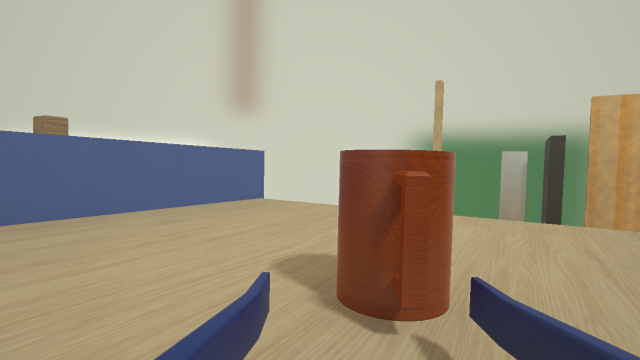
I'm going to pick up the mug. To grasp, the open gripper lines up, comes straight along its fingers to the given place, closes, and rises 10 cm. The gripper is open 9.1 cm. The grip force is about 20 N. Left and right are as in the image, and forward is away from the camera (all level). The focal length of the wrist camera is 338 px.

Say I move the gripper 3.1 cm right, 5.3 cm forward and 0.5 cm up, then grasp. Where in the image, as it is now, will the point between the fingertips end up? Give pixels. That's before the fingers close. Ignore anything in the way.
[408, 254]

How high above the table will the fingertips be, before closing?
3.5 cm

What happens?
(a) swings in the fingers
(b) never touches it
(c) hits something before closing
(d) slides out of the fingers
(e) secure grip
e

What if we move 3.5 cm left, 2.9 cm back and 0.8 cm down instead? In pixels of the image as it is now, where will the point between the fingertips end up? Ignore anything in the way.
[284, 344]

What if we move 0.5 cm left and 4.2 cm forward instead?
[350, 266]

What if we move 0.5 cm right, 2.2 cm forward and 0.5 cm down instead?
[372, 289]

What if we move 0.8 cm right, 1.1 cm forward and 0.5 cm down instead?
[382, 297]
